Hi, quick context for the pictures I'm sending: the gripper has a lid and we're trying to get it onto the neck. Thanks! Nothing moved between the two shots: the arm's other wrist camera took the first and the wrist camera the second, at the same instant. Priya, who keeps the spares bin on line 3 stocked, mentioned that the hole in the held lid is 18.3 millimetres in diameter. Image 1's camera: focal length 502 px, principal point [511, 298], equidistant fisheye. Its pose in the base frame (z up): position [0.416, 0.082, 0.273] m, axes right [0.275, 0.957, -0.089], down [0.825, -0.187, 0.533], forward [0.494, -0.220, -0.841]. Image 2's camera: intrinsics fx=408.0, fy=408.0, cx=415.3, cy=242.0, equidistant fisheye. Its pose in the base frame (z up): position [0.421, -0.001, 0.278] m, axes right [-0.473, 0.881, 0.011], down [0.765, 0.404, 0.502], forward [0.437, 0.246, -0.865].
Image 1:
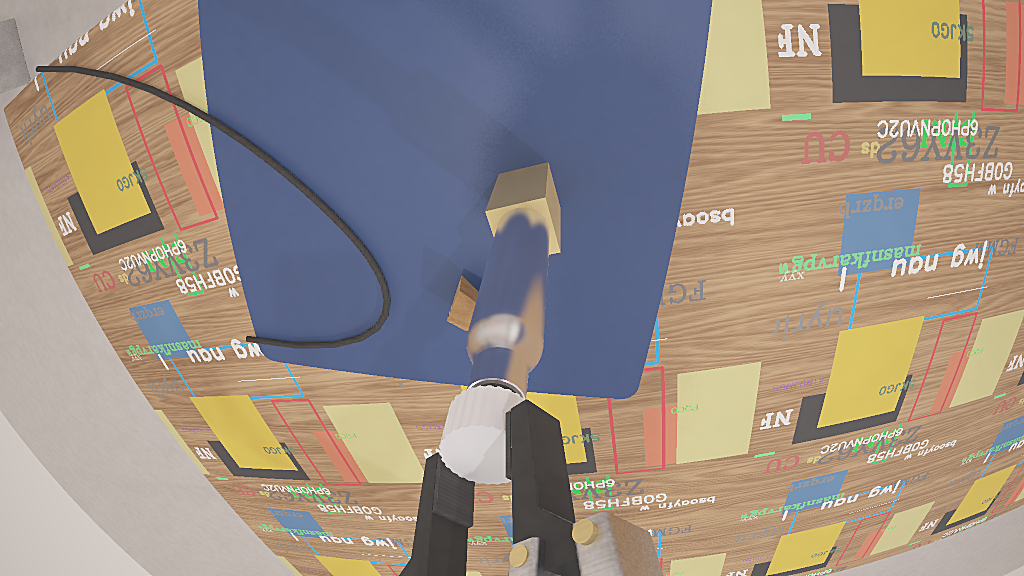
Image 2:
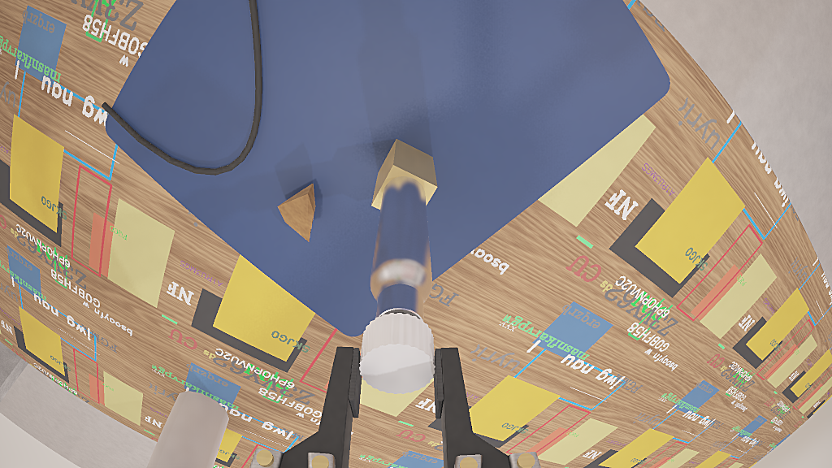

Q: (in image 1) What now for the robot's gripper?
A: It's lined up and straight, so slide it straight on.
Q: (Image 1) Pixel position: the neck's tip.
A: [495, 401]
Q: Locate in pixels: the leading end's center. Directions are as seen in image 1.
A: [491, 417]
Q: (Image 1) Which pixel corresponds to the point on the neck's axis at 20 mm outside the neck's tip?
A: [486, 455]
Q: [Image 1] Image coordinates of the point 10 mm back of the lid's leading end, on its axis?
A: [487, 444]
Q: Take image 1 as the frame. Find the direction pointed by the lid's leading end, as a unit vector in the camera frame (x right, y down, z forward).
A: [0.09, -0.53, 0.84]
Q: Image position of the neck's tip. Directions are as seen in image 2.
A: [399, 327]
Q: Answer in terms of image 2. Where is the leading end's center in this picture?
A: [398, 339]
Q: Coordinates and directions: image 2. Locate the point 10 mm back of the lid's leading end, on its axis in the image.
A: [397, 360]
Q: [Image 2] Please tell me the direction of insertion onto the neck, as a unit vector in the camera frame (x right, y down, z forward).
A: [-0.01, -0.50, 0.87]
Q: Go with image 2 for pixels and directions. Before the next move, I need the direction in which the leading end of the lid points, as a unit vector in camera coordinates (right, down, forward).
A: [-0.01, -0.50, 0.87]
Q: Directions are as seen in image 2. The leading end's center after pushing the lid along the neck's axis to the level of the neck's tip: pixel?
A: [398, 327]
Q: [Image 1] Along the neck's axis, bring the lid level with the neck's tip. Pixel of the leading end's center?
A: [494, 402]
